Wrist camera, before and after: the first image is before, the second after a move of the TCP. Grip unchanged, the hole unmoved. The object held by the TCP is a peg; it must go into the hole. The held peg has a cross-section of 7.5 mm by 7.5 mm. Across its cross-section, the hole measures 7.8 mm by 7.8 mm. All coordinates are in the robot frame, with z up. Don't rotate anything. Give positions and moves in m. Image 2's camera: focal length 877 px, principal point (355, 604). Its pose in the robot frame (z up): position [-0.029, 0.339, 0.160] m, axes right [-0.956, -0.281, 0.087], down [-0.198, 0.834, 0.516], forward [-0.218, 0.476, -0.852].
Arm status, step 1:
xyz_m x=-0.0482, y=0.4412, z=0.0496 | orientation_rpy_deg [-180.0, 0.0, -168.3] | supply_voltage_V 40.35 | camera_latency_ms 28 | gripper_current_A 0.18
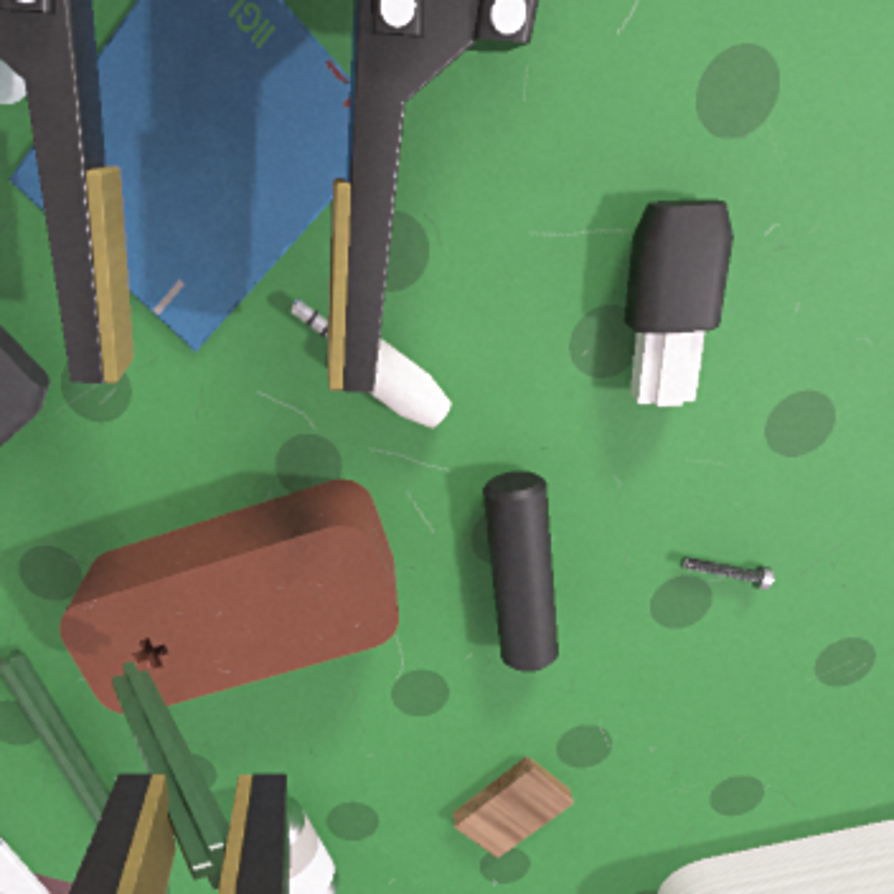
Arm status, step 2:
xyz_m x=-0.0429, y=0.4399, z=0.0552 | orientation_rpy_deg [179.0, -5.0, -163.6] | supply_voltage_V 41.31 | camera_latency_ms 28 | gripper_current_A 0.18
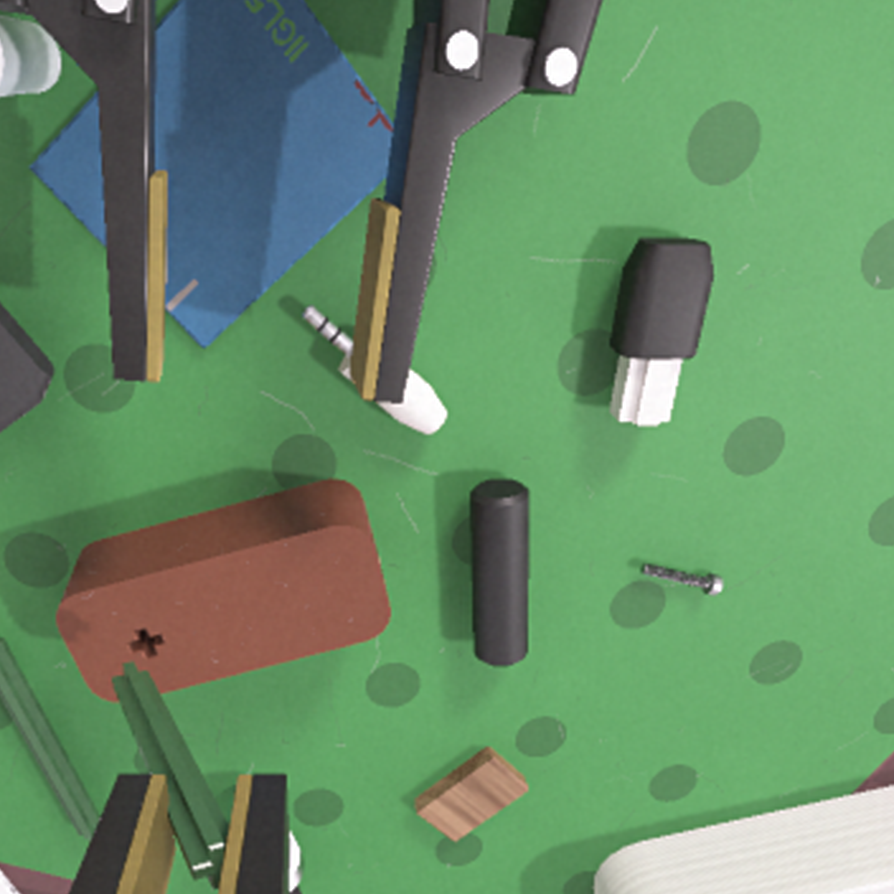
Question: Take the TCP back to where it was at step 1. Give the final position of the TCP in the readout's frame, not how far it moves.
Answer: x=-0.0482, y=0.4412, z=0.0496
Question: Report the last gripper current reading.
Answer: 0.18 A
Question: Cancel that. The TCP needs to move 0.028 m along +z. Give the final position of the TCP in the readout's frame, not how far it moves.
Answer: x=-0.0429, y=0.4399, z=0.0832
